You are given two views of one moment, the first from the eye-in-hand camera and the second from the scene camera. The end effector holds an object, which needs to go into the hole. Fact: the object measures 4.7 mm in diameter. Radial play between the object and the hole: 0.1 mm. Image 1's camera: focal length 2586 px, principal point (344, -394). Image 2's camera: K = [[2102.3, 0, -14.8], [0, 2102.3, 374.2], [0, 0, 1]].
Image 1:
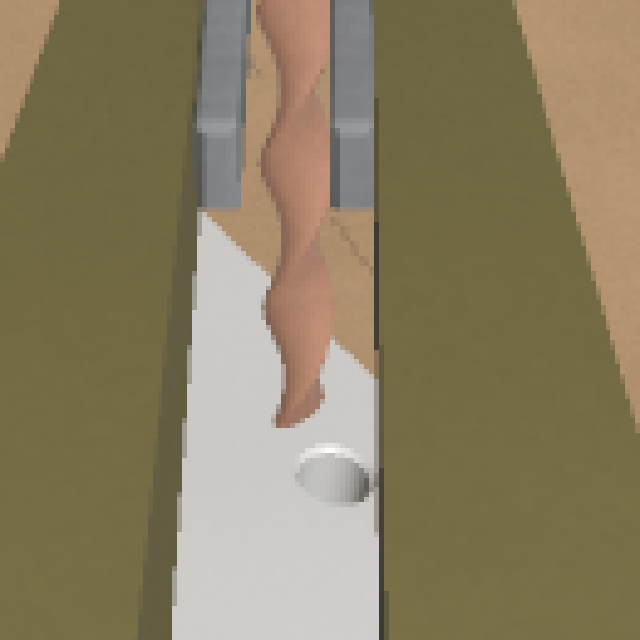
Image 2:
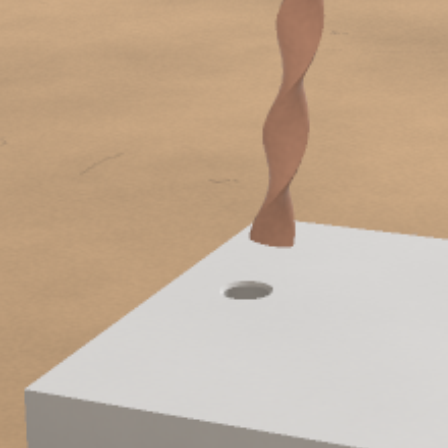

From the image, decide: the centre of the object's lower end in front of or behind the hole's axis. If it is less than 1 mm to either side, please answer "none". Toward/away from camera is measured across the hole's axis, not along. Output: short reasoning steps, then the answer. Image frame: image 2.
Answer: Image 2: leading end at (271, 241), hole at (246, 290)
Image 1: leading end at (298, 408), hole at (335, 474)
Let g be the gap along the axis, d the offset away from image 2's camera, and s the offset to the right in image 2
s ≈ 2.6 mm
In image 2 it looks 5.0 mm out along the axis: 0.94 g + 0.35 d = 5.0
In image 1 it looks -3.2 mm across the axis (right is positive): 0.94 d - 0.34 s = -3.2
Solving: g = 6.2 mm, d = -2.5 mm
Final answer: In front

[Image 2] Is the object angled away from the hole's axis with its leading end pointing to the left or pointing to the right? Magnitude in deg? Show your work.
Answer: Leading end at (271, 241)
20 mm back along its center line: (295, 59)
If it were straight, that would be at (270, 52)
The difference has a component of 24.6 px to the right
At about 10.17 px/mm, that's 24.6 / 10.17 = 2.4 mm
Its upper end leans asin(2.4 / 20) = 7° that way, so its leading end points to the left
Final answer: Left, 7°

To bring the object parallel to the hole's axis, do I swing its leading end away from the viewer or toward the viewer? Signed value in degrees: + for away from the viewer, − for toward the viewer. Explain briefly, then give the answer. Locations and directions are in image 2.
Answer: If it were straight, the object would be seen about 71° from end-on
It's seen about 64° from end-on
Its upper end leans 71 - 64 = 7° toward the viewer, so its leading end points away from the viewer
Final answer: -7

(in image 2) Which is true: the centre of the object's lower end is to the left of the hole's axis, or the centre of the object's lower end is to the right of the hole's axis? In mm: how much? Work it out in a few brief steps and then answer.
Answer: Leading end at (271, 241), hole at (246, 290)
Gap along the axis ≈ 6.2 mm
Pushed straight in, it lands at (271, 298)
Its miss has a component of 25.3 px to the right
Scale that way ≈ 9.59 px/mm
Offset = 25.3 / 9.59 = 2.6 mm
Final answer: Right, 2.6 mm

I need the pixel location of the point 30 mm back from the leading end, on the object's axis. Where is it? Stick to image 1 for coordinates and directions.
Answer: (295, 34)

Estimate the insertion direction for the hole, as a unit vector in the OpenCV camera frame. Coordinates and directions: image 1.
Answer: [-0.16, 0.91, 0.39]

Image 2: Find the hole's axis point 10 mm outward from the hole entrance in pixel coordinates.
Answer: (245, 200)

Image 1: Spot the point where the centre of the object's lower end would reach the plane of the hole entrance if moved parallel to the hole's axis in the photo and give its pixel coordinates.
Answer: (284, 481)

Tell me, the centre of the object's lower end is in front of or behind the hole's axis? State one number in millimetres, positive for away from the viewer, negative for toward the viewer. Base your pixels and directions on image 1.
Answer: -1.6

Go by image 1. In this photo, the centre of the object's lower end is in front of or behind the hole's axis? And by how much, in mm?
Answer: In front, 1.6 mm

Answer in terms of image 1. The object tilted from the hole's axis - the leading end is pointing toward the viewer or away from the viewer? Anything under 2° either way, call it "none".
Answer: Away
